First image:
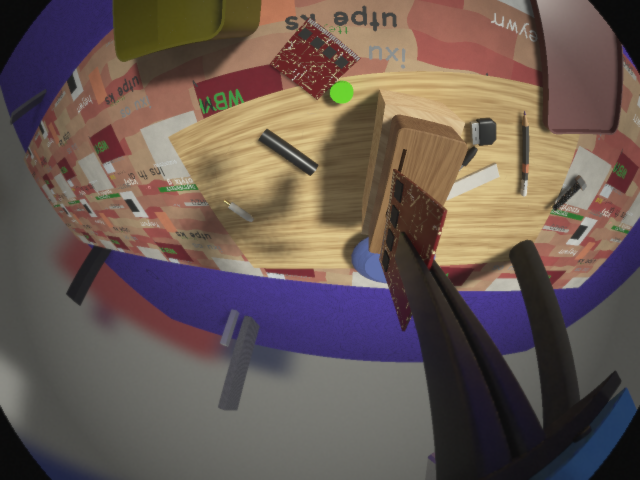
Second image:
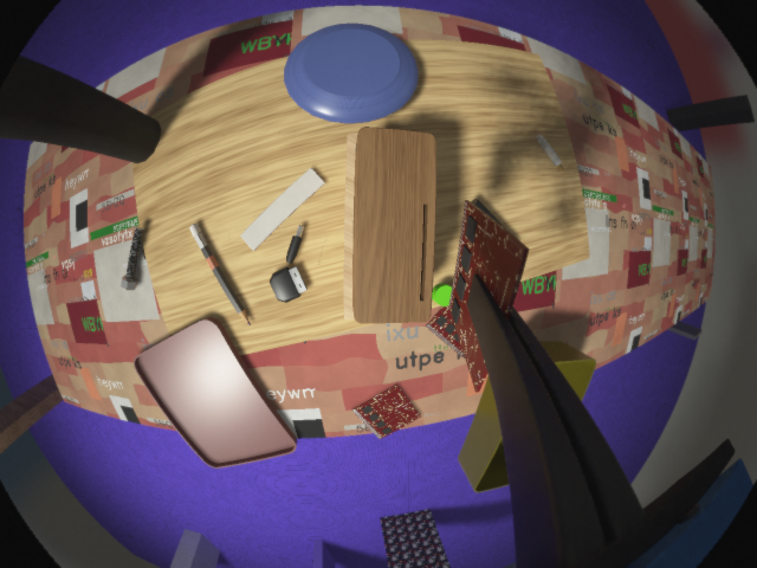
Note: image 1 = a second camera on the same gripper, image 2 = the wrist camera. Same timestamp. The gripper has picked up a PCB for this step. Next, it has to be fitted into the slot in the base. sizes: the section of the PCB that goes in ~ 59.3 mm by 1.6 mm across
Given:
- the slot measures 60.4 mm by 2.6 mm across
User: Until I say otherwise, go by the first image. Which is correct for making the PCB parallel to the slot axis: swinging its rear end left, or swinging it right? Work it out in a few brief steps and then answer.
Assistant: Leading end at (387, 218)
20 mm back along its center line: (396, 234)
If it were straight, that would be at (389, 243)
The difference has a component of 8.6 px right
At about 1.88 px/mm, that's 8.6 / 1.88 = 4.6 mm
Its rear end leans asin(4.6 / 20) = 13° that way, so its leading end points left
Final answer: left
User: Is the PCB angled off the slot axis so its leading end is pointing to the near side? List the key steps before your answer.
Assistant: Leading end at (387, 218)
20 mm back along its center line: (396, 234)
If it were straight, that would be at (389, 243)
The difference has a component of 7.0 px to the near side
At about 1.26 px/mm, that's 7.0 / 1.26 = 5.6 mm
Its rear end leans asin(5.6 / 20) = 16° that way, so its leading end points to the far side
Final answer: no
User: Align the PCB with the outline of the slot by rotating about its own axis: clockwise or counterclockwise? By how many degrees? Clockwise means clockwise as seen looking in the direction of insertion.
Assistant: 1° clockwise
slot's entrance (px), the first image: (395, 187)
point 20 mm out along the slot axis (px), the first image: (398, 205)
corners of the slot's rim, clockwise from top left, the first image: (403, 148), (407, 149), (387, 217), (384, 217)
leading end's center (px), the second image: (458, 258)
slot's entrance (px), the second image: (424, 253)
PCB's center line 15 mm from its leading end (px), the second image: (466, 271)
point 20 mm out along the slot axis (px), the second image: (435, 255)
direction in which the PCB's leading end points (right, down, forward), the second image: [0.02, -0.50, 0.87]
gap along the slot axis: 33.4 mm
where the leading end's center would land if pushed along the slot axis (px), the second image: (436, 253)
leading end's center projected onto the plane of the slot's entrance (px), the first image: (384, 185)
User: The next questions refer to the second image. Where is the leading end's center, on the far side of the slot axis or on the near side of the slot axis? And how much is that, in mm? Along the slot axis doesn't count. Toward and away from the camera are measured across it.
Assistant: 7.6 mm to the far side
